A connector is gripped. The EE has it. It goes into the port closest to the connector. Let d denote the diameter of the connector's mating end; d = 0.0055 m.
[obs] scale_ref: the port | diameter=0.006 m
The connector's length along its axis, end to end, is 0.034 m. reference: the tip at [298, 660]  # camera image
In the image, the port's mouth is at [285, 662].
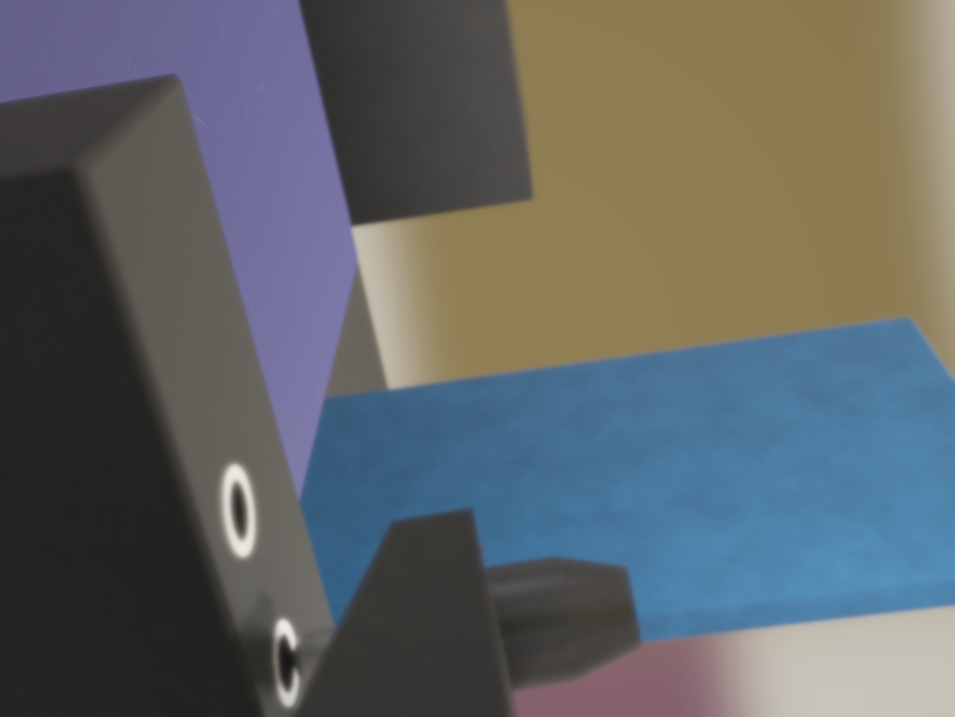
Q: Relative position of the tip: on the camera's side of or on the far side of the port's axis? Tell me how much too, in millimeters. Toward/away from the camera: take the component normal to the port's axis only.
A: 0 mm
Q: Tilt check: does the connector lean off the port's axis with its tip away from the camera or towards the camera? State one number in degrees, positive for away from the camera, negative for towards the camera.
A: -1
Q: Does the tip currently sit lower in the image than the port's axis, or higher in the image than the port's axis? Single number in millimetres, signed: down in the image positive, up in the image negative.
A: 0
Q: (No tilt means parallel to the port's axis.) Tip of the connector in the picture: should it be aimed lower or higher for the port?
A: higher
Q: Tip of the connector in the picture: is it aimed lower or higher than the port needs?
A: lower
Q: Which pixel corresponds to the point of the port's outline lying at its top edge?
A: [283, 632]
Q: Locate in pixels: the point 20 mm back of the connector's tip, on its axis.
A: [495, 628]
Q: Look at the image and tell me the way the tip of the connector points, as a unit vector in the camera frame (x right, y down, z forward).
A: [-0.98, 0.17, 0.07]
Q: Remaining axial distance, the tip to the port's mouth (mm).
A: 1 mm
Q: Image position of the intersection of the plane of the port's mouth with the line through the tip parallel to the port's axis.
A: [286, 661]
